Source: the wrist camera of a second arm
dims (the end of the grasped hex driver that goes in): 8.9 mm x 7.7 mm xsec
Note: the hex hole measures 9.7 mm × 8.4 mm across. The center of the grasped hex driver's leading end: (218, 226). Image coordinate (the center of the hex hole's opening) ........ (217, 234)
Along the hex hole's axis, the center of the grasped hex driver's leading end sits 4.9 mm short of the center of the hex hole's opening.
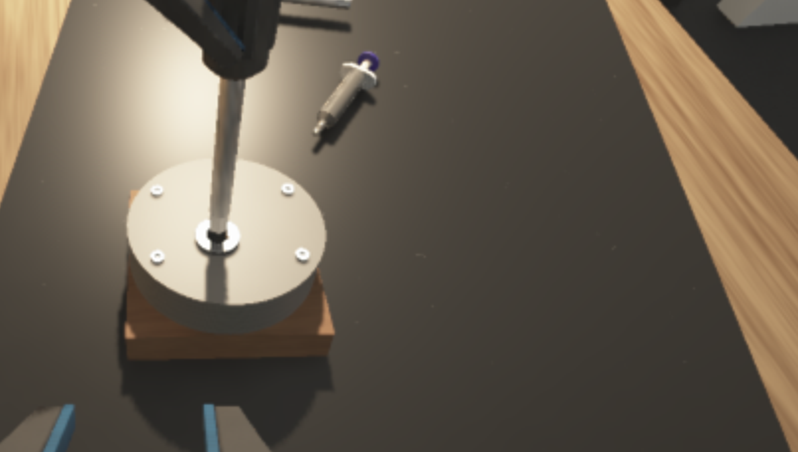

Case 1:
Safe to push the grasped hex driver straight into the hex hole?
Yes. It's lined up and straight, so push it straight in.
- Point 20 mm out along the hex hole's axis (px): (220, 202)
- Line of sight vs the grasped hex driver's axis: 43°
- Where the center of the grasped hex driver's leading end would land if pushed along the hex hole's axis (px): (217, 234)
